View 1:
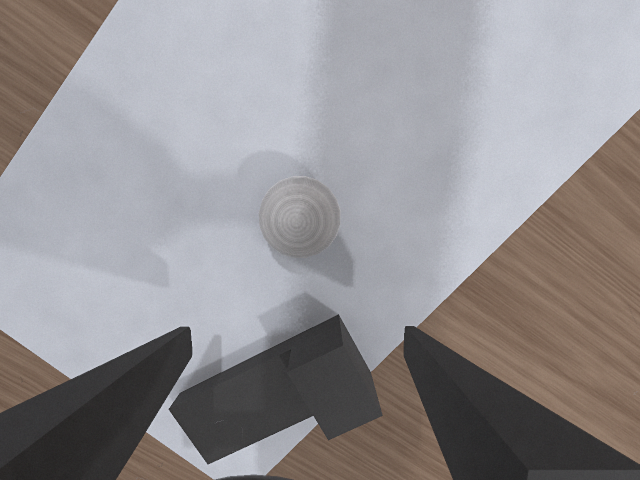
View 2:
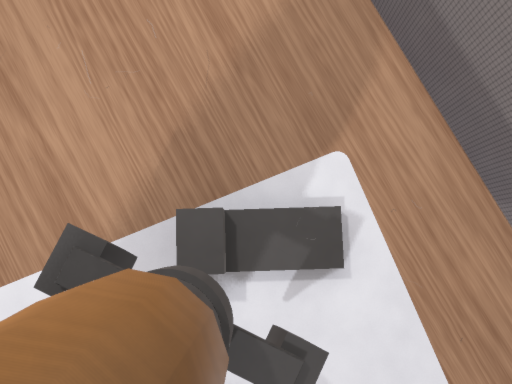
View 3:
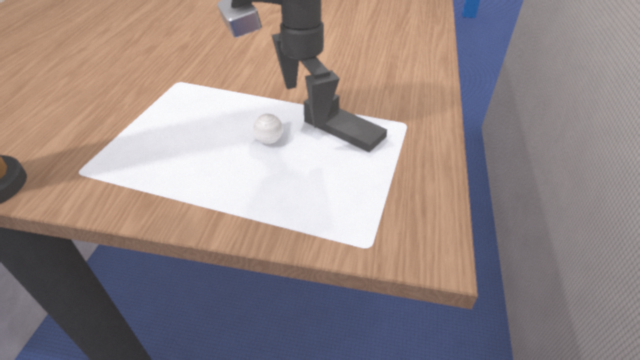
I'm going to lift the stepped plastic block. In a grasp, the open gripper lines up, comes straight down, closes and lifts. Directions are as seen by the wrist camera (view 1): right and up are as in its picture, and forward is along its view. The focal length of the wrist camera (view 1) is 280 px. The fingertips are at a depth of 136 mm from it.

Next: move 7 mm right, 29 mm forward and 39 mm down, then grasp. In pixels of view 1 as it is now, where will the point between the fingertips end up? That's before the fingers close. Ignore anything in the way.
(312, 390)

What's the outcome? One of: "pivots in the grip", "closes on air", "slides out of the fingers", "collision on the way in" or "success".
success
